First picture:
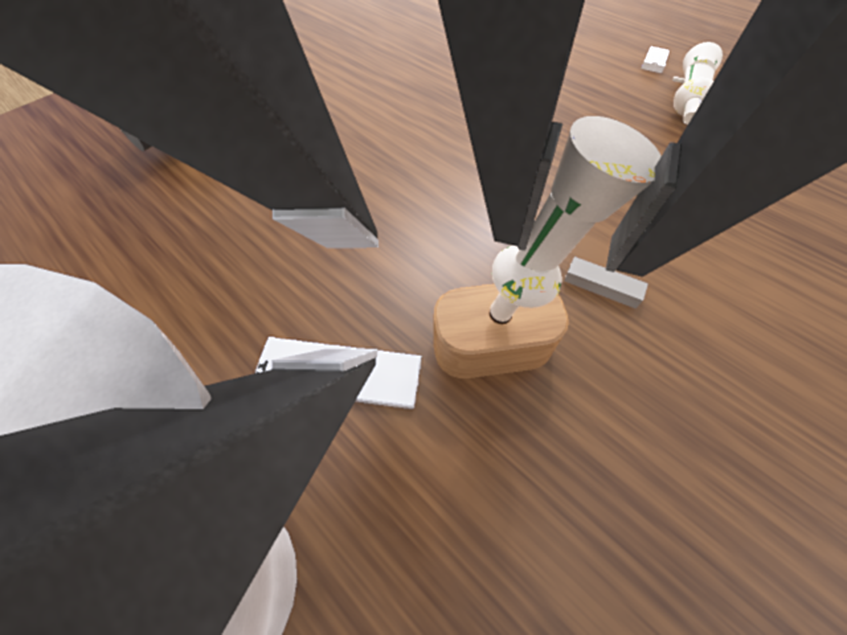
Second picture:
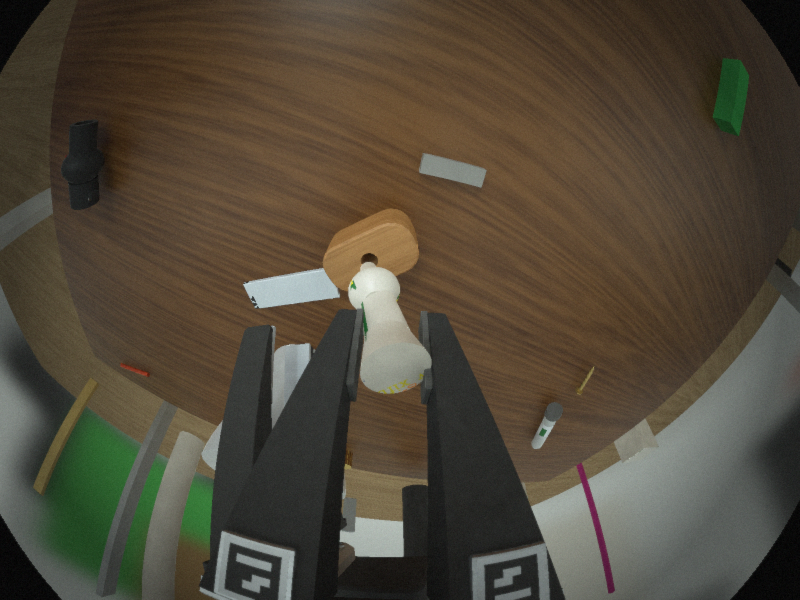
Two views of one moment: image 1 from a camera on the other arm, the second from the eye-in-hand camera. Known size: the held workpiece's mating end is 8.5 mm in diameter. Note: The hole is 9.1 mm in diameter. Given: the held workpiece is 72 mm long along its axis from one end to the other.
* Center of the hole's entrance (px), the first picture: (500, 314)
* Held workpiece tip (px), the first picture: (500, 311)
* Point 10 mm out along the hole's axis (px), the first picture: (505, 300)
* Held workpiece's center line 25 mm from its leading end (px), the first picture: (528, 272)
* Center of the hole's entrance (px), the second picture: (369, 261)
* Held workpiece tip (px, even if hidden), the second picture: (368, 269)
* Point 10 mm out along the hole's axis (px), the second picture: (367, 270)
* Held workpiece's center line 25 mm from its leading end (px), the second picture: (374, 293)
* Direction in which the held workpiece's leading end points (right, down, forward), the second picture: [-0.20, -0.51, 0.84]
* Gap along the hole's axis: 4.8 mm
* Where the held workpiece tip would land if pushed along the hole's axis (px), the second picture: (368, 264)
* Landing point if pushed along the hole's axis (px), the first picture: (498, 318)

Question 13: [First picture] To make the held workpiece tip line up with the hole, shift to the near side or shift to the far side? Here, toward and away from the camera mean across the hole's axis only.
Far side

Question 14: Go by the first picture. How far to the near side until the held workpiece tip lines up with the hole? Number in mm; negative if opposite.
-2.1

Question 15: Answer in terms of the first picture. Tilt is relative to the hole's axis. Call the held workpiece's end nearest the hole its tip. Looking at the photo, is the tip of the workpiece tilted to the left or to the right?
To the left.

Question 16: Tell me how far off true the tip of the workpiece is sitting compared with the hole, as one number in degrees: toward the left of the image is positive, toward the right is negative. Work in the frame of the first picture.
11.4°

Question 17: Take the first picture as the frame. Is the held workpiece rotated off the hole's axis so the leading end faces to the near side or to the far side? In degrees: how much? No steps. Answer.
4.3 deg to the near side

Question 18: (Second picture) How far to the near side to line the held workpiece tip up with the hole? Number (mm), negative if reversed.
2.2

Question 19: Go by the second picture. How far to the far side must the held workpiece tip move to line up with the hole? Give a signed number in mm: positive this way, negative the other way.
-2.2
